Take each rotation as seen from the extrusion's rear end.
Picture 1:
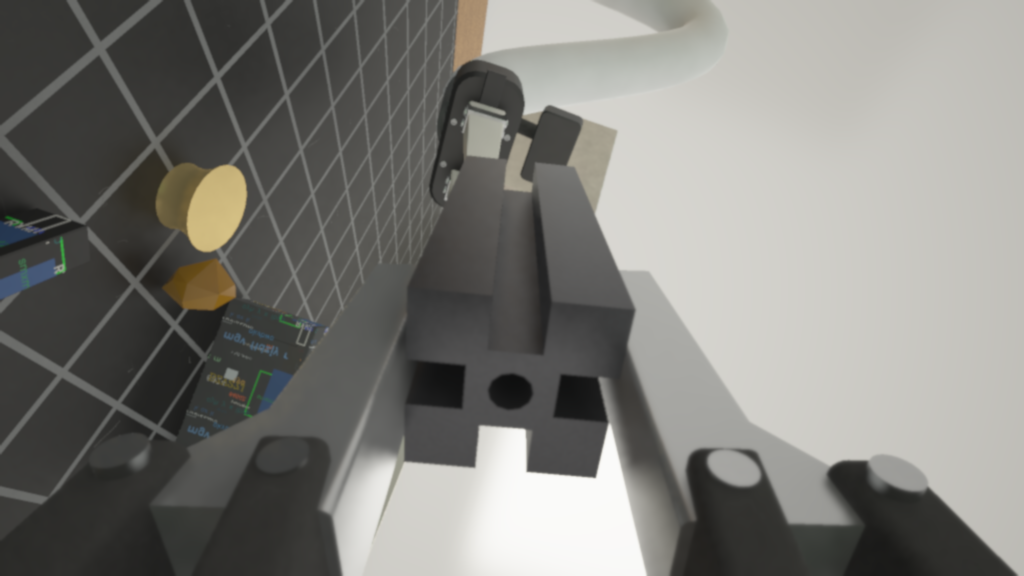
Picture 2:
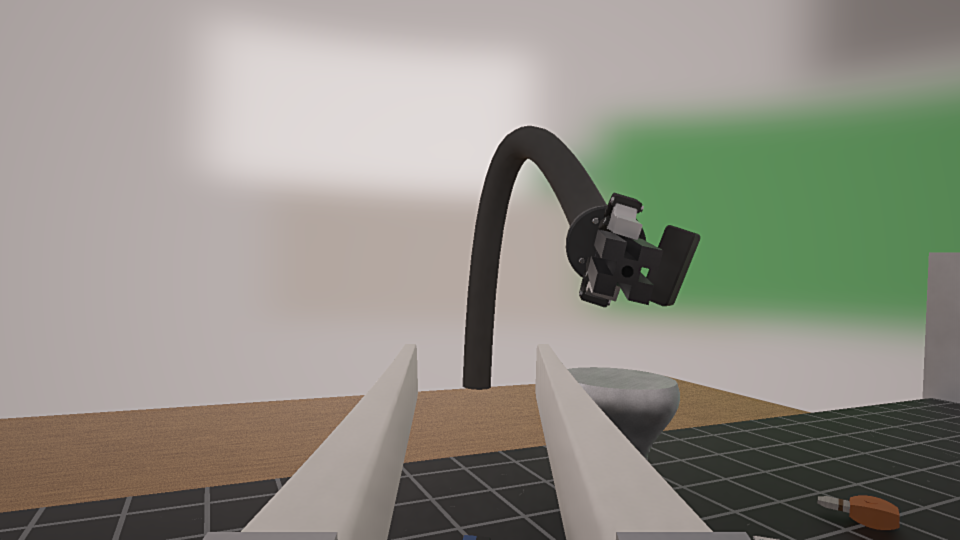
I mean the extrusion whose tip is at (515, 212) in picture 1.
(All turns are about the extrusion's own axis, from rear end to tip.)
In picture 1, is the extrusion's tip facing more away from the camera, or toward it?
away
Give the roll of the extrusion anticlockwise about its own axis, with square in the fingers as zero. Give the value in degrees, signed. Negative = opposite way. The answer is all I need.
-5
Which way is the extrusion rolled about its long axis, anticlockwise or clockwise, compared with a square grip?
clockwise
